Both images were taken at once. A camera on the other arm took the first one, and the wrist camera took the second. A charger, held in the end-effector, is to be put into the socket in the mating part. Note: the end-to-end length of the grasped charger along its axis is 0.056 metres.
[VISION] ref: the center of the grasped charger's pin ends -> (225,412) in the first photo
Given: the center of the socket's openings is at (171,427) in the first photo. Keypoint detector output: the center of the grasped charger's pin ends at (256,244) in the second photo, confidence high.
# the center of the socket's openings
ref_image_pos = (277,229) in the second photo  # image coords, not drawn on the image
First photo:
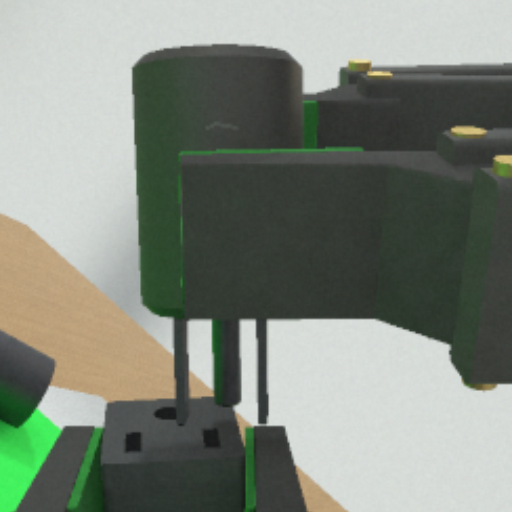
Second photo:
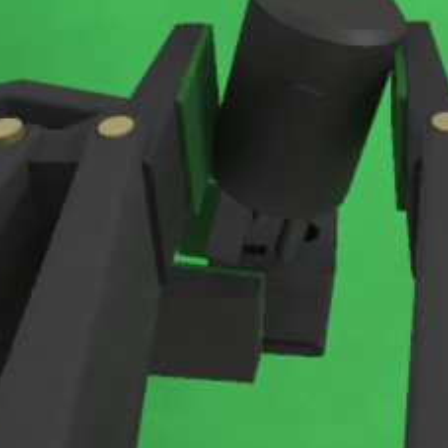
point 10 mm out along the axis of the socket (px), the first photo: (169,371)
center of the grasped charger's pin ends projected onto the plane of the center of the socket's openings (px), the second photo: (255,259)

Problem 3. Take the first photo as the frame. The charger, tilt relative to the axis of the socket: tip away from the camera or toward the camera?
toward
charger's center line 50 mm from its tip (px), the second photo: (324,23)

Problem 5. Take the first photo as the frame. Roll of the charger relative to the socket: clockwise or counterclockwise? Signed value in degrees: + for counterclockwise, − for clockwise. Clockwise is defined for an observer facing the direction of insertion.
-9

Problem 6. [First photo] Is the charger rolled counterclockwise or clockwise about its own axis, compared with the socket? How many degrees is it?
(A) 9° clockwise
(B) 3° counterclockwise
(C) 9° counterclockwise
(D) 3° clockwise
A
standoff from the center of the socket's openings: 0.37 cm
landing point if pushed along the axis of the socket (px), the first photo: (225,432)
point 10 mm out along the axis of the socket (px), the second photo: (280,190)

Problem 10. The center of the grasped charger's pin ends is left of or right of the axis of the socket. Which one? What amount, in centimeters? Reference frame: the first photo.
right, 0.91 cm

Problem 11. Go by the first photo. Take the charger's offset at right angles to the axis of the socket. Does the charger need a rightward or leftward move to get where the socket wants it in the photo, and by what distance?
Leftward, 9.1 mm
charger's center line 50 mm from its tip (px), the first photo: (217,96)

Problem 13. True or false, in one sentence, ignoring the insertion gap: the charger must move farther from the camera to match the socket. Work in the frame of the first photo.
True, it must move farther from the camera.

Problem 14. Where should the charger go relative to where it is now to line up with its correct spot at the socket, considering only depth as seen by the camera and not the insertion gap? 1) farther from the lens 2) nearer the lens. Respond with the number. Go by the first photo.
1
